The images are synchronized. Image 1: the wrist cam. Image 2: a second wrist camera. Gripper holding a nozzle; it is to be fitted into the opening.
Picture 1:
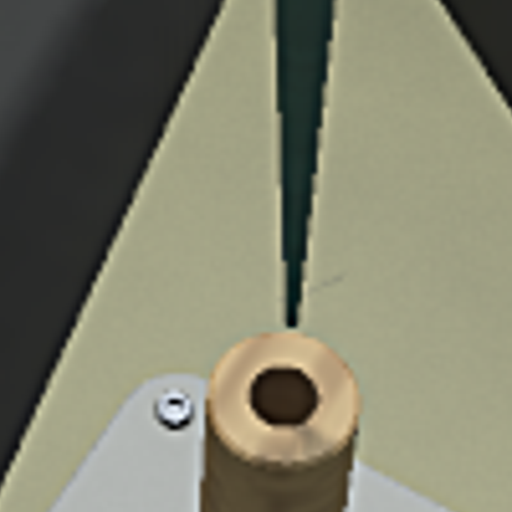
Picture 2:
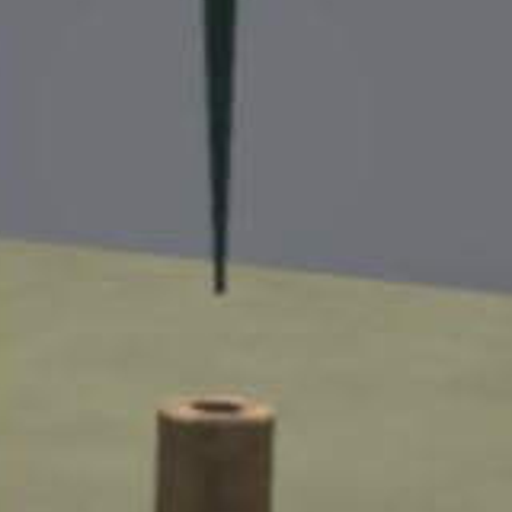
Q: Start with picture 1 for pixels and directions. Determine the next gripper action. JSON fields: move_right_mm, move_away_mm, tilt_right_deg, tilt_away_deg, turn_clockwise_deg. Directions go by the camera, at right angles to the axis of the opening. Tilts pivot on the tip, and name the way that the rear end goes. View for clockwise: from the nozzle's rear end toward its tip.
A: {"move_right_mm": -0.1, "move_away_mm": 1.0, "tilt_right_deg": 2, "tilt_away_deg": -1, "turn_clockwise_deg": 0}

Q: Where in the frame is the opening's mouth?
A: (283, 396)

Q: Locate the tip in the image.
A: (291, 322)

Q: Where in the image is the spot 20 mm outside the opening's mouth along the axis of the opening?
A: (297, 255)

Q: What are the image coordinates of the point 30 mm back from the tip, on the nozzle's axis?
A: (301, 78)

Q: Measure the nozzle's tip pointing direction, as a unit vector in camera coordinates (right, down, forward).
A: [0.00, 0.74, 0.67]

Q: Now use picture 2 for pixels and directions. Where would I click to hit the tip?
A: (219, 294)

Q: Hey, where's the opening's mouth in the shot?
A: (216, 406)

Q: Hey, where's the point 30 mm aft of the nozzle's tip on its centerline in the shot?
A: (219, 14)

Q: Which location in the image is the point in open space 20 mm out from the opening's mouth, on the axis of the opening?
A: (222, 222)

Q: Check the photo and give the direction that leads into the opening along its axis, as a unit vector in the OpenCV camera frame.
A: [-0.03, 1.00, 0.03]

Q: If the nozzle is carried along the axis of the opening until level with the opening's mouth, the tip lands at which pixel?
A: (215, 408)

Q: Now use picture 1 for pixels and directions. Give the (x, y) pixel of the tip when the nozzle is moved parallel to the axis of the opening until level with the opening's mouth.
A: (283, 407)

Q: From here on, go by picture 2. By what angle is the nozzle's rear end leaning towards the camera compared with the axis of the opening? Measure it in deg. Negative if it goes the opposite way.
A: -0.8
